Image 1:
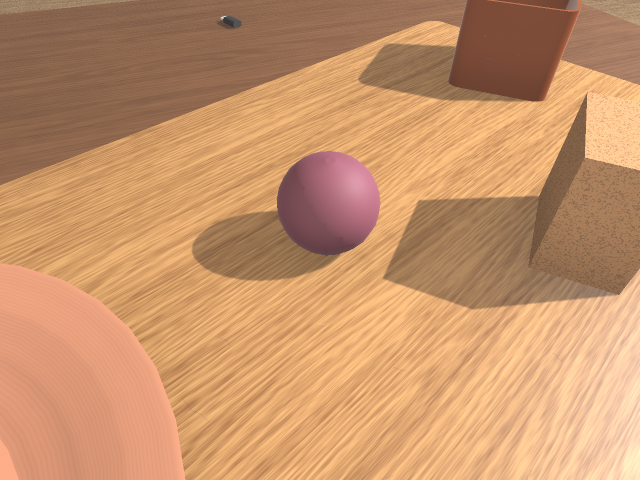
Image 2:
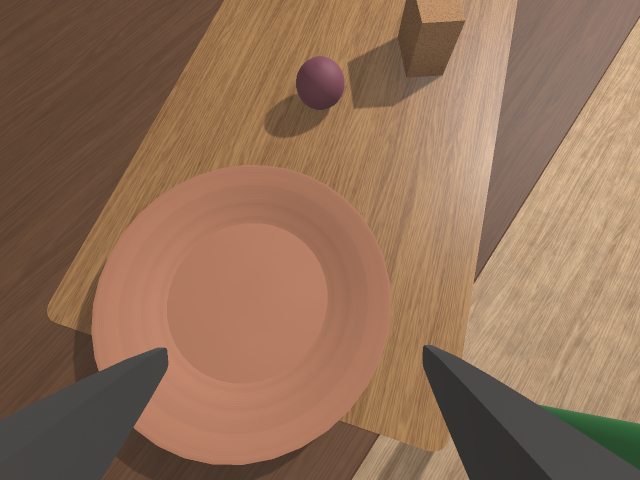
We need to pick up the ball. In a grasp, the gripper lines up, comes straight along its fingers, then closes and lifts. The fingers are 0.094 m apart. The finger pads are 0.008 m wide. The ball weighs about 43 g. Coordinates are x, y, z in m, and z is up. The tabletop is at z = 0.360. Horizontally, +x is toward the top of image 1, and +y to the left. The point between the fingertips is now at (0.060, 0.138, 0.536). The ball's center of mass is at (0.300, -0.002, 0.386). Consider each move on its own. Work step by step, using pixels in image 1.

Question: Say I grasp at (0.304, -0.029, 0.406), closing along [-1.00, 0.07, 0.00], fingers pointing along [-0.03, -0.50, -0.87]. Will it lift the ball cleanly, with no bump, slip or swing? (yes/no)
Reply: Open fingertips: (389, 232) and (381, 116)
Their height above the table: 0.046 m
Way in: clear.
Between the pads: nothing. They close 0.004 m to the side of it.
Answer: no

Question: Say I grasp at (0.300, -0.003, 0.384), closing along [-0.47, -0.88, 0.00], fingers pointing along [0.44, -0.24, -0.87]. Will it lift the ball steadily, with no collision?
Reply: Open fingertips: (253, 178) and (419, 237)
Their height above the table: 0.024 m
Way in: clear.
The fingers overlap it by 0.028 m from their tips.
Width at the pads: 0.051 m
Once gripped, the pads press on it head-on.
Weight: about 43 g
Center of mass: (328, 203)
The pads can hold that.
Answer: Yes
